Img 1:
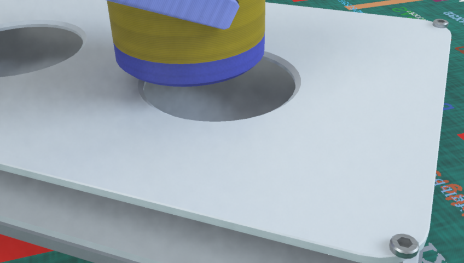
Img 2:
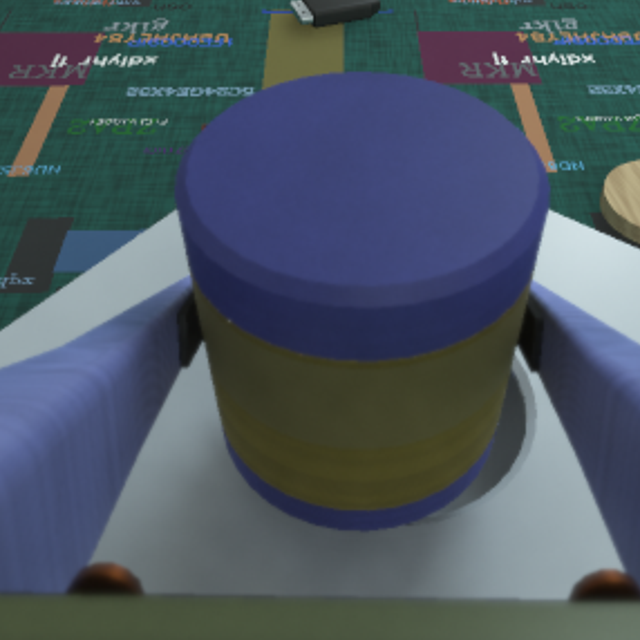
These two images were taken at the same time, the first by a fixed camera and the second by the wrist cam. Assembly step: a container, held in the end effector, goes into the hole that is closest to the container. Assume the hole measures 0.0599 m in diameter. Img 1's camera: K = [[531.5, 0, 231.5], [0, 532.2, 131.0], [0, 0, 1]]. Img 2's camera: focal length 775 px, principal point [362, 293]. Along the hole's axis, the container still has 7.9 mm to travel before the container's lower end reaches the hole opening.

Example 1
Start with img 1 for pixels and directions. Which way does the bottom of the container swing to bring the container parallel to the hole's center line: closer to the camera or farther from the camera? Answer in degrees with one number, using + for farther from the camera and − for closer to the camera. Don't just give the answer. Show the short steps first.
If it were straight, the container would be seen about 66° from end-on
It's seen about 66° from end-on
Its back end leans 66 - 66 = 0°
Final answer: 0
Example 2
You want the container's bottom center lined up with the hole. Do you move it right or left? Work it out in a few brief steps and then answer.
Bottom at [190, 54], hole at [219, 78]
Gap along the axis ≈ 7.9 mm
Pushed straight in, it lands at [191, 72]
Its miss has a component of 27.1 px left
Scale that way ≈ 2.51 px/mm
Offset = 27.1 / 2.51 = 10.8 mm
Final answer: right
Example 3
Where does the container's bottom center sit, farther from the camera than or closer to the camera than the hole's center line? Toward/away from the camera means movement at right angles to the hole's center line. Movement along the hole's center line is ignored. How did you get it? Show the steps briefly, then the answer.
Img 1: bottom at [190, 54], hole at [219, 78]
Img 2: bottom at [359, 409], hole at [397, 397]
Let g be the gap along the axis, d the offset away from img 1's camera, and s the offset to the right in img 1
s ≈ -10.8 mm
In img 1 it looks 10.0 mm out along the axis: 0.89 g + 0.46 d + 0.01 s = 10.0
In img 2 it looks -8.0 mm across the axis (right is positive): -0.99 d + 0.12 s = -8.0
Solving: g = 7.9 mm, d = 6.8 mm
Final answer: farther
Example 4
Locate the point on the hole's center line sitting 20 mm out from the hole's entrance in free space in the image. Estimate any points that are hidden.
[217, 31]
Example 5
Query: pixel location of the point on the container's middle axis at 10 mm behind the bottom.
[189, 30]
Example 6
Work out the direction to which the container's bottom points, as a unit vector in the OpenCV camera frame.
[0.02, 0.84, 0.54]
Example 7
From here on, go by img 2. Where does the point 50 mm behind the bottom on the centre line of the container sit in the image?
[361, 236]
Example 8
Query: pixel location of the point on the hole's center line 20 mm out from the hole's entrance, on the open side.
[401, 341]
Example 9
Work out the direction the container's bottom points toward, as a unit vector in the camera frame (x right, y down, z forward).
[-0.01, 0.70, 0.72]
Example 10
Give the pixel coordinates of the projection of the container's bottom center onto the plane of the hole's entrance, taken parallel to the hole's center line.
[358, 430]
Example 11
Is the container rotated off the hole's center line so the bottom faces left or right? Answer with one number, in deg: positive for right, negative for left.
0
